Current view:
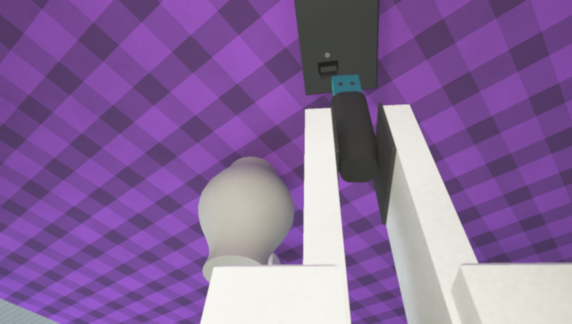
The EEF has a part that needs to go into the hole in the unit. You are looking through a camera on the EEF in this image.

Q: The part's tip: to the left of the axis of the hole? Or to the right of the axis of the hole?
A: Right

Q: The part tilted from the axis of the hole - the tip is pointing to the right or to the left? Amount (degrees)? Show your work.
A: Tip at [344, 85]
30 mm back along its center line: [354, 142]
If it were straight, that would be at [354, 142]
The difference has a component of 0.0 px to the right
At about 3.97 px/mm, that's 0.0 / 3.97 = 0.0 mm
Its tail end leans asin(0.0 / 30) = 0° that way
Final answer: 0 degrees

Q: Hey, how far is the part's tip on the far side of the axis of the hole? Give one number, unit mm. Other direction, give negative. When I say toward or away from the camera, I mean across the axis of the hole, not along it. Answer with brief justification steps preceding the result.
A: Tip at [344, 85], hole at [328, 69]
Gap along the axis ≈ 33.5 mm
Pushed straight in, it lands at [337, 43]
Its miss has a component of 24.6 px nearer to the camera
Scale that way ≈ 2.34 px/mm
Offset = 24.6 / 2.34 = 10.5 mm
Final answer: -10.5

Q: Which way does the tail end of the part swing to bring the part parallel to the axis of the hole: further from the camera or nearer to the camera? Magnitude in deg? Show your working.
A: If it were straight, the part would be seen about 29° from end-on
It's seen about 29° from end-on
Its tail end leans 29 - 29 = 0°
Final answer: 0 degrees

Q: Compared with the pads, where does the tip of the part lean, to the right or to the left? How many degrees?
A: 0 degrees

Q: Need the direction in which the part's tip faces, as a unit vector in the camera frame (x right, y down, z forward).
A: [0.04, -0.65, 0.76]

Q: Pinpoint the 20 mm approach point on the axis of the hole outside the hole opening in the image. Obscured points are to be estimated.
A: [330, 94]

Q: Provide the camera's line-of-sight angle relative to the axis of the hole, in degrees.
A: 27 degrees
